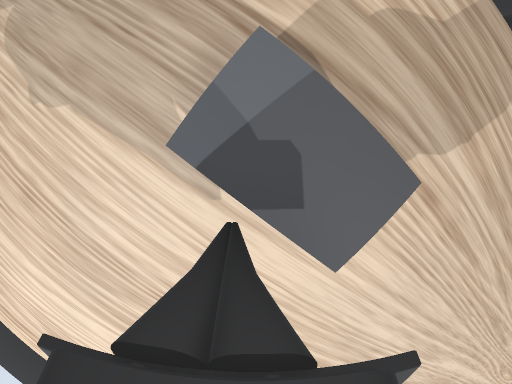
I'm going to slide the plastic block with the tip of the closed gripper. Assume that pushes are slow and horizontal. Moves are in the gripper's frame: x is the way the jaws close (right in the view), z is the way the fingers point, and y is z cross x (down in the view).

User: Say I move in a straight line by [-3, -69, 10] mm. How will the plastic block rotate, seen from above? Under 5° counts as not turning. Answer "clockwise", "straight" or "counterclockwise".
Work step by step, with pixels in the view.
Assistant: The push goes from [232, 226] to [220, 87].
In the view, it goes mostly up.
The center of mass is at [296, 150]. Projected to the push's height, it's at [292, 145].
The push's line passes left of the center of mass.
Pushing up, left of the center of mass, turns it clockwise.
Answer: clockwise
